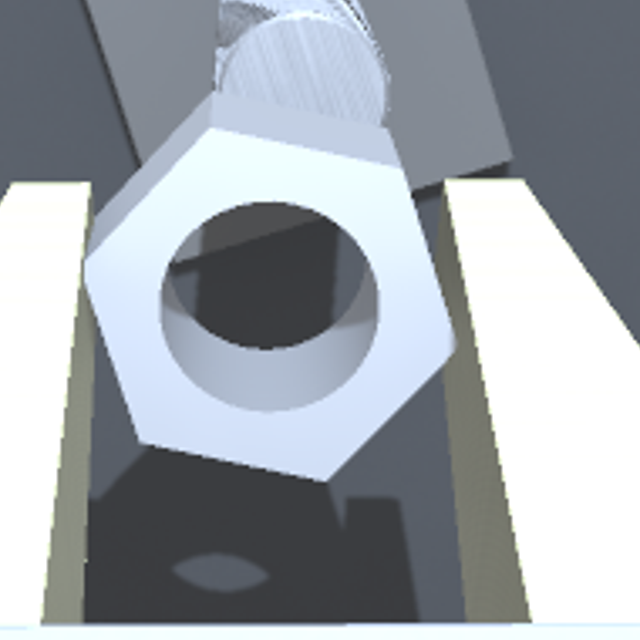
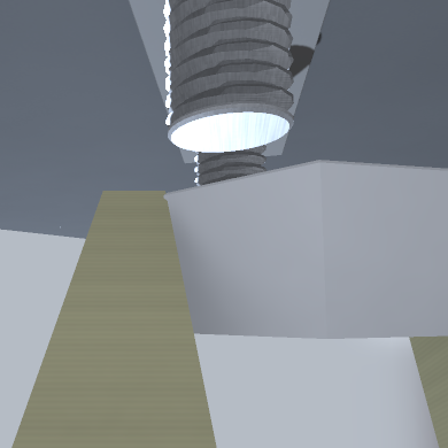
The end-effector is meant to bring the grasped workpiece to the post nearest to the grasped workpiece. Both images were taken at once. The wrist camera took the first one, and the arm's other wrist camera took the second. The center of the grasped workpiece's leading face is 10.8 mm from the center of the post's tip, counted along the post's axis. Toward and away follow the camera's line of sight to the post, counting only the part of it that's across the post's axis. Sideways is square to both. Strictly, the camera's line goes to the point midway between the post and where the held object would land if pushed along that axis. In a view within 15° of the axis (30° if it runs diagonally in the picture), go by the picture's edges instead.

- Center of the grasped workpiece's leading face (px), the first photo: (266, 254)
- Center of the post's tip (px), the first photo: (303, 97)
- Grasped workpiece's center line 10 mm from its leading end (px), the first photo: (268, 292)
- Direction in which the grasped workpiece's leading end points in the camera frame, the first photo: [0.02, -0.17, 0.98]
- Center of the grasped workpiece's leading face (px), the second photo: (296, 198)
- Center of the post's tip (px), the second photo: (228, 134)
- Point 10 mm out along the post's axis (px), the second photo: (230, 211)
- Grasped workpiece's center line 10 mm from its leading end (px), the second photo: (300, 294)
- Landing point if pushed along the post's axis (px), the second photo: (293, 97)
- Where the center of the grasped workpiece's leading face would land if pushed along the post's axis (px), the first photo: (263, 218)
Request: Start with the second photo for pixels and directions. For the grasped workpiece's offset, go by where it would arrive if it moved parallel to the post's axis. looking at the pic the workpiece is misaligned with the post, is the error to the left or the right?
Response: to the right
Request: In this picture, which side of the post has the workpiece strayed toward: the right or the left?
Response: It has strayed toward the right.
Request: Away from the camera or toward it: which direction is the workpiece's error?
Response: Toward the camera.
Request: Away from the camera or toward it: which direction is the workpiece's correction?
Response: Away from the camera.
